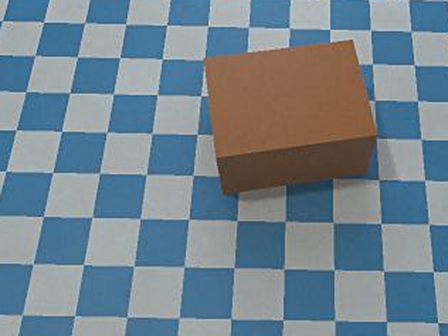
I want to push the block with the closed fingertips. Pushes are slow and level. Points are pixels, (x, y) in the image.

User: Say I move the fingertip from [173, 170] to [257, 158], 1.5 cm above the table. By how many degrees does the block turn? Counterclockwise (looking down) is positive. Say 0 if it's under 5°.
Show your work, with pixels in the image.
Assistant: In the image, it goes mostly right.
The center of mass is at [287, 117]. Projected to the push's height, it's at [287, 123].
The push's line passes below the center of mass.
Pushing right, below the center of mass, turns it counterclockwise.
Answer: 9
